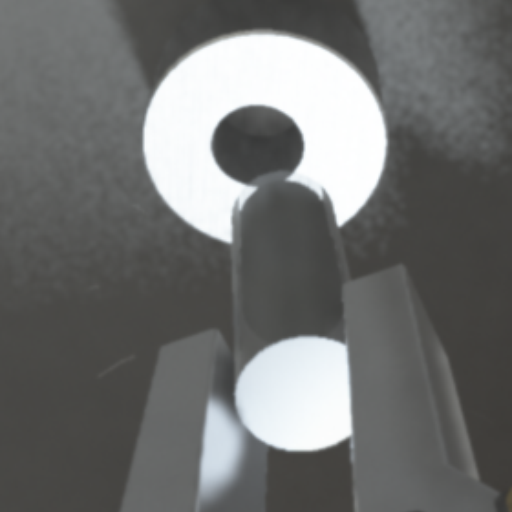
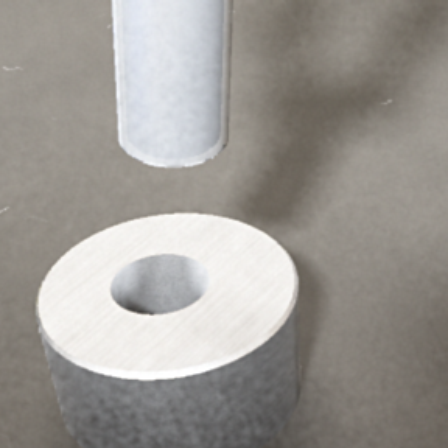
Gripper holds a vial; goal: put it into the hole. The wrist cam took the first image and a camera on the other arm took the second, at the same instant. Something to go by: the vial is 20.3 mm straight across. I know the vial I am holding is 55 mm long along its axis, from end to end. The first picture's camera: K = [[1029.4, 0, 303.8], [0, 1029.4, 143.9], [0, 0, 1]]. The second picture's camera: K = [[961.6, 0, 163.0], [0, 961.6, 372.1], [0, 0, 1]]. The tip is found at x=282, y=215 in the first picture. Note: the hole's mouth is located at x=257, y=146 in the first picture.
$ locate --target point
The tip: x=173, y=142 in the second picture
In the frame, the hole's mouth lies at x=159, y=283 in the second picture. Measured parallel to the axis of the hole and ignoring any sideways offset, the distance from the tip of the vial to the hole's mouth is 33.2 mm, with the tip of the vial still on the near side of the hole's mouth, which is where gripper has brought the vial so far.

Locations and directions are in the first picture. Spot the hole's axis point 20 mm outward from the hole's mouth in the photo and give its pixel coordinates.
x=254, y=192

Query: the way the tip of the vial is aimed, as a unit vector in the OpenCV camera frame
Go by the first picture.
[-0.08, -0.41, 0.91]

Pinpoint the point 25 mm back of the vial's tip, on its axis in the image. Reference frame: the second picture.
x=172, y=8

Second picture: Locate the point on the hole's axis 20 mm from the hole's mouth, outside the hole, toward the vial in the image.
x=147, y=202

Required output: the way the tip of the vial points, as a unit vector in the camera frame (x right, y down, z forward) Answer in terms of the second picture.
[0.01, 0.75, 0.66]

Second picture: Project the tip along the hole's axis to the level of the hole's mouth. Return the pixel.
x=191, y=284

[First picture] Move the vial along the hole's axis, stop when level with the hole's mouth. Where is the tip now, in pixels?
x=285, y=135

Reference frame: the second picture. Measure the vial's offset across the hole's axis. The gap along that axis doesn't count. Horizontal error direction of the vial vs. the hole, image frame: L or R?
R

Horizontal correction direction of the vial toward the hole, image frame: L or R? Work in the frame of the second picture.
L

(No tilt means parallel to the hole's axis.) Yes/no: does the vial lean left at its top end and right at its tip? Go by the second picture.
no

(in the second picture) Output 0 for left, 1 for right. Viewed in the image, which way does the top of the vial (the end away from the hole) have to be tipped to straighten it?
0

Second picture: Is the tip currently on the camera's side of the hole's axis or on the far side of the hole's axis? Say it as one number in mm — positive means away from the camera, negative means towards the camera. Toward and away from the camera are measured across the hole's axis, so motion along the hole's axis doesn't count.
-1.8
